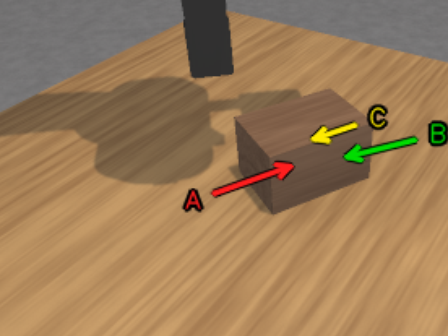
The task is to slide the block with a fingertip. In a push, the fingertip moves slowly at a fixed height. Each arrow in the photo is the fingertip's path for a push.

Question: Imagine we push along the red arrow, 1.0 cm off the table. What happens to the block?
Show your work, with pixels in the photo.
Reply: The push goes from [214, 193] to [290, 166].
In the photo, it goes mostly right.
The center of mass is at [303, 148]. Projected to the push's height, it's at [303, 162].
The push's line passes through the center of mass.
Pushing right, through the center of mass, slides it with almost no turn.
Answer: It slides along with almost no turn.
